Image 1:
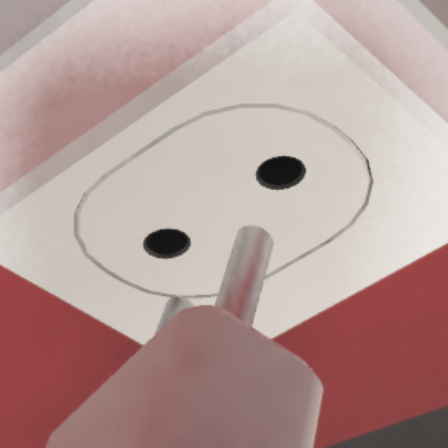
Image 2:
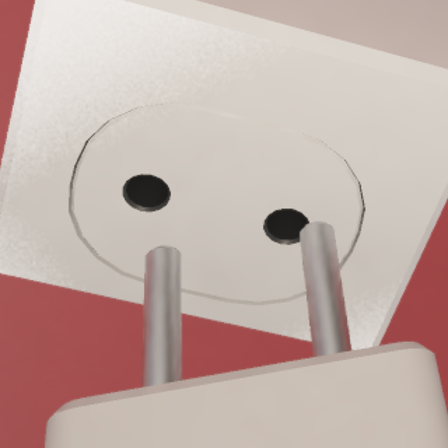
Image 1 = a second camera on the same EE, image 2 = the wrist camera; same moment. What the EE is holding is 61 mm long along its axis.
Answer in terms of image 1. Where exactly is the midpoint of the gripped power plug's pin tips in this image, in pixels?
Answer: (218, 272)
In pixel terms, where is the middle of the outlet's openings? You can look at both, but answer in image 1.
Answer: (222, 209)
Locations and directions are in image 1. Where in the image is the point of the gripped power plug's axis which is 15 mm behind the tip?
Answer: (181, 387)
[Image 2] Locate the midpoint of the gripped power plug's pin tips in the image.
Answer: (240, 240)
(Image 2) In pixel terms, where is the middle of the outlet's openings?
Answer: (217, 210)
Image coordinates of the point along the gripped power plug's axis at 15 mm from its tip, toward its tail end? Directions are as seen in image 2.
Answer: (248, 368)
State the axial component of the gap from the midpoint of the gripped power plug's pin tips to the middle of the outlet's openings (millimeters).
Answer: 6
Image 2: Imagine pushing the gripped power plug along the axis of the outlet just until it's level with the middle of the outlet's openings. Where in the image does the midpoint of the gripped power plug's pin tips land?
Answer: (245, 204)
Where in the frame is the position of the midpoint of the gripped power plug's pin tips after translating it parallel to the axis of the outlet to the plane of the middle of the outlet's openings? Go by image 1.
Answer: (213, 228)
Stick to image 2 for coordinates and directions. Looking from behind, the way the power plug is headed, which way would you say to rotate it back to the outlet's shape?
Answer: Clockwise.
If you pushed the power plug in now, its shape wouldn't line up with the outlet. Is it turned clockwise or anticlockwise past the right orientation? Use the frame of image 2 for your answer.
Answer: It's turned anticlockwise past it.
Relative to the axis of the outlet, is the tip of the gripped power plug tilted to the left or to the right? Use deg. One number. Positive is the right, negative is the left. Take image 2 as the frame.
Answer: -12
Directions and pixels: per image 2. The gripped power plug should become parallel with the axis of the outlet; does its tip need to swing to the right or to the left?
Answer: Right
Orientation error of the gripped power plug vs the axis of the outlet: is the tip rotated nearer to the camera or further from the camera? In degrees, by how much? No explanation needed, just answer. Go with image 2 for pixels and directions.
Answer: 18° nearer
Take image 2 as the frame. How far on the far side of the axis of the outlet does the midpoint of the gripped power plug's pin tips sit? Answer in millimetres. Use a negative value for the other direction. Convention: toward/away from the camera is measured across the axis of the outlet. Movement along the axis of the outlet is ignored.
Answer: -2
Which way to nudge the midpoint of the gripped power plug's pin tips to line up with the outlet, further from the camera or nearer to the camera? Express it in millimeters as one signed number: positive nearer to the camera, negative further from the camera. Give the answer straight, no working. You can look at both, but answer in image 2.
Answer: -2
